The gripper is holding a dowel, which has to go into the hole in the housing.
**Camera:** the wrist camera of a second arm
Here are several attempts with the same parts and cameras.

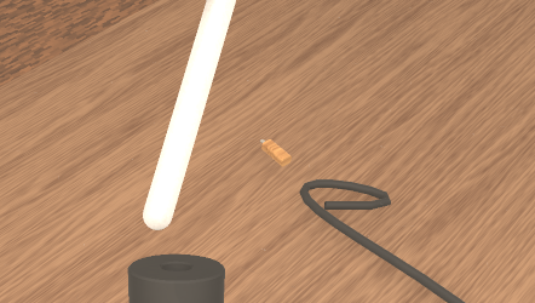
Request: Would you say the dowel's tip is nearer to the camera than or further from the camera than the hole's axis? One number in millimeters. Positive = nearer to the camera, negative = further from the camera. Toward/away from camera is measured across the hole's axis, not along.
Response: -3.3
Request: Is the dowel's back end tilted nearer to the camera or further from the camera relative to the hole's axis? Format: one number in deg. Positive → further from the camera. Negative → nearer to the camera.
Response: 25
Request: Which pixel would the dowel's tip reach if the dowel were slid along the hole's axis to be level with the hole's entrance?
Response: (153, 261)

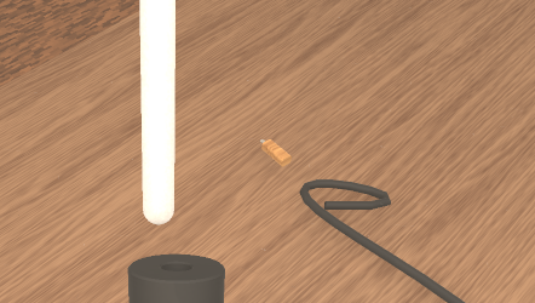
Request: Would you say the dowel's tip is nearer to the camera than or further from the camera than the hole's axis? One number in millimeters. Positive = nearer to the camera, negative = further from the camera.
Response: 0.9
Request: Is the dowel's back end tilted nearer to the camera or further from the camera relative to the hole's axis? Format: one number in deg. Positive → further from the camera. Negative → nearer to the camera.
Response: 0
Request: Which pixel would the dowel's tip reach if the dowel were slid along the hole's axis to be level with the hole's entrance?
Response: (158, 267)

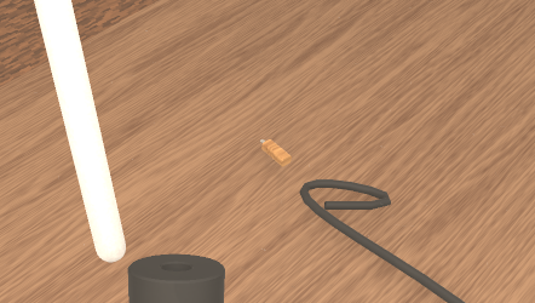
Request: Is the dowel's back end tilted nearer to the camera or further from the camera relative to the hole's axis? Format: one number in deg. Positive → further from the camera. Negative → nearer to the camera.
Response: 0
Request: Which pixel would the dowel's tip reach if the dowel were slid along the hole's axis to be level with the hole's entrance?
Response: (114, 266)

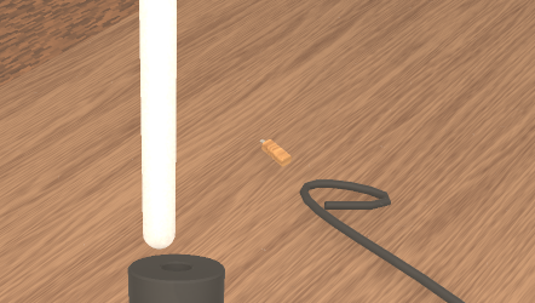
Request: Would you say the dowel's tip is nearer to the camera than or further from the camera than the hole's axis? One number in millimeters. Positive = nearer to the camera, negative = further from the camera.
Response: 4.9
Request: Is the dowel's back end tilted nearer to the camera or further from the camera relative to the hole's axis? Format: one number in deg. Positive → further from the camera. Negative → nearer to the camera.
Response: 0
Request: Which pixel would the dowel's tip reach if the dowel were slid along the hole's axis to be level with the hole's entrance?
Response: (159, 273)

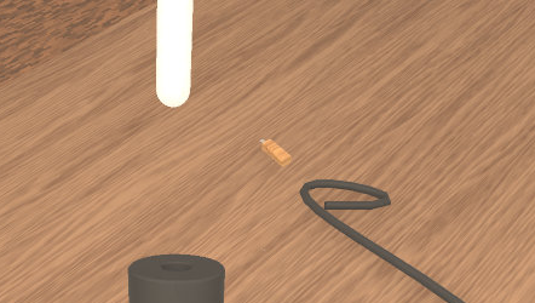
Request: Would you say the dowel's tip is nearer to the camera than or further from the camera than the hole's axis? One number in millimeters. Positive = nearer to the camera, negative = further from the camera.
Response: 1.3
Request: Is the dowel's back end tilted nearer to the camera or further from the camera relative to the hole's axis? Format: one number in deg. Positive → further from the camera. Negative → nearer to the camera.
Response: 2
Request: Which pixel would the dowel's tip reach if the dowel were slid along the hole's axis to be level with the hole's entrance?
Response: (171, 268)

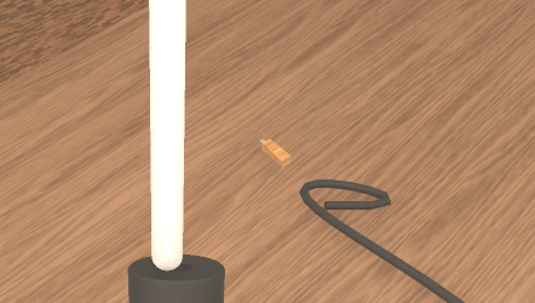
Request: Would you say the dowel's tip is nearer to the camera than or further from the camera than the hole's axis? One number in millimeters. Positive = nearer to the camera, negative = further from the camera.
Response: 2.9
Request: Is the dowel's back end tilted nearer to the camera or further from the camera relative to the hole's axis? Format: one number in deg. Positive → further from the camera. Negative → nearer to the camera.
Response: 0
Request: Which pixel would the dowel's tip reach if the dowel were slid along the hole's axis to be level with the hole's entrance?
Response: (167, 270)

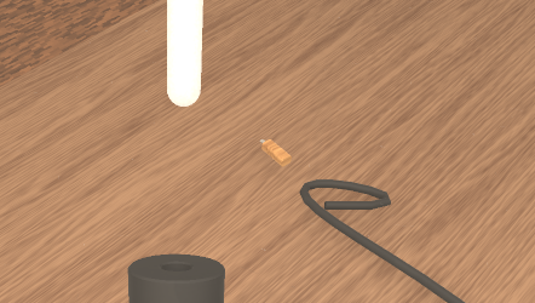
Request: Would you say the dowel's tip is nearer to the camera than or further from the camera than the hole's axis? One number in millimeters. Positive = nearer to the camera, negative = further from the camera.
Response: 0.7
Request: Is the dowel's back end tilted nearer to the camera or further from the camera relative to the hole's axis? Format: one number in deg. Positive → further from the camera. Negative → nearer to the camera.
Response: 0
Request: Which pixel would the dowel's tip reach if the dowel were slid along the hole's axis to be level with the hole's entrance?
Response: (181, 267)

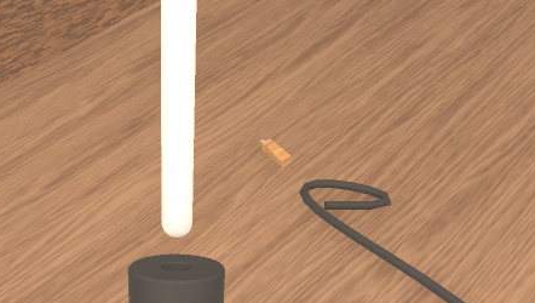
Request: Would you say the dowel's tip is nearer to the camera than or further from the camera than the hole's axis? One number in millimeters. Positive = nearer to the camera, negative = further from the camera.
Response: 0.0
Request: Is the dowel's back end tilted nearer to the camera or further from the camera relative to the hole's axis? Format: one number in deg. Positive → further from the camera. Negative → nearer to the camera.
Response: 0
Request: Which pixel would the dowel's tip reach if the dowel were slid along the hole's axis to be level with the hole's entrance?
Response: (176, 266)
